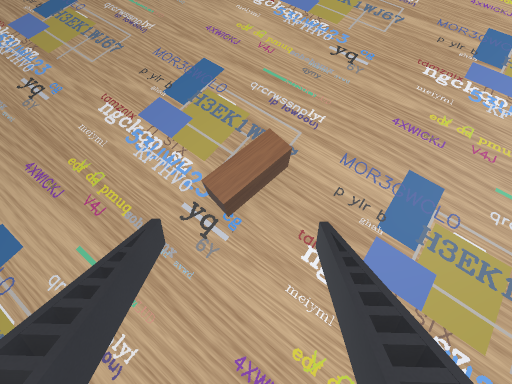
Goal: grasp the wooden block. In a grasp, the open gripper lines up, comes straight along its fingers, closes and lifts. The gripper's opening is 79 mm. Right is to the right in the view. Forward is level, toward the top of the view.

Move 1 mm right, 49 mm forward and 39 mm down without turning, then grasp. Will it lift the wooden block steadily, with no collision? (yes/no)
yes
